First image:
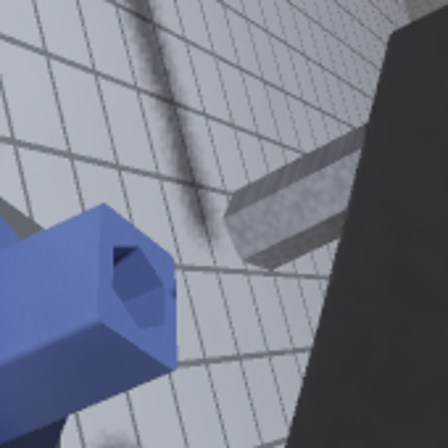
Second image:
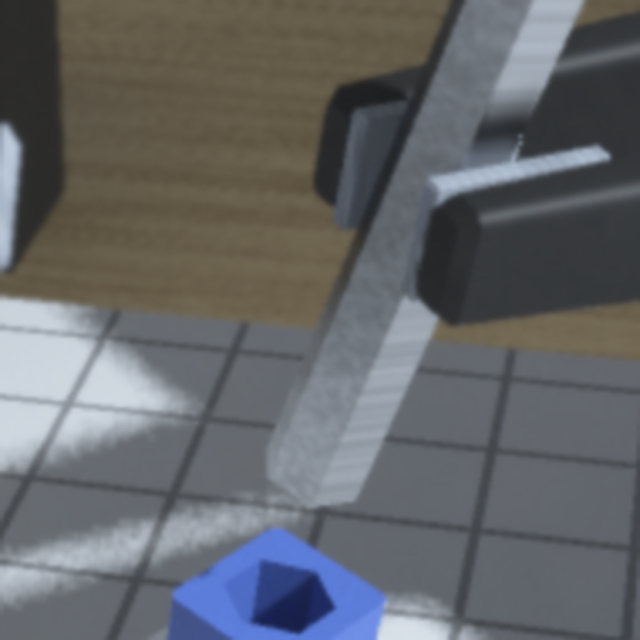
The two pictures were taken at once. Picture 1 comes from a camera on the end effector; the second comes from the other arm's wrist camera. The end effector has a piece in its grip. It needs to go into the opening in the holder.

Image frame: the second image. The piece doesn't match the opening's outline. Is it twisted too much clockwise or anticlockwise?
clockwise

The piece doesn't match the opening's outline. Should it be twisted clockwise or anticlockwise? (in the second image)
anticlockwise

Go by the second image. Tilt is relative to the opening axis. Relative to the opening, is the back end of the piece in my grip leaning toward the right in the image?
Yes

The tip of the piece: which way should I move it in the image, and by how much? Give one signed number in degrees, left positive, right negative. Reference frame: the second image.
-11°

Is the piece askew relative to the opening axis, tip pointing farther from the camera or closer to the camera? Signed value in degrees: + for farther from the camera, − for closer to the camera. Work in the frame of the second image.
1

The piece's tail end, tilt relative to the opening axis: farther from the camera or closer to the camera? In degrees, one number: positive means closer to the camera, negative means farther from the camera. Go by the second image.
1
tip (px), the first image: (251, 231)
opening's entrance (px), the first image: (139, 286)
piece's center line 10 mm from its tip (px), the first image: (305, 204)
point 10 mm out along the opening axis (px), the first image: (196, 261)
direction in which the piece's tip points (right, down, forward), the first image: [-0.82, 0.42, 0.39]
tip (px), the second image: (311, 472)
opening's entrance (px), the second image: (279, 596)
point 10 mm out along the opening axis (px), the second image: (289, 535)
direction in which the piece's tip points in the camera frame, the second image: [-0.25, 0.72, 0.65]
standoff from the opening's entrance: 20.4 mm
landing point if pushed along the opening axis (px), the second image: (289, 600)
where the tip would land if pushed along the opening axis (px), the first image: (133, 283)
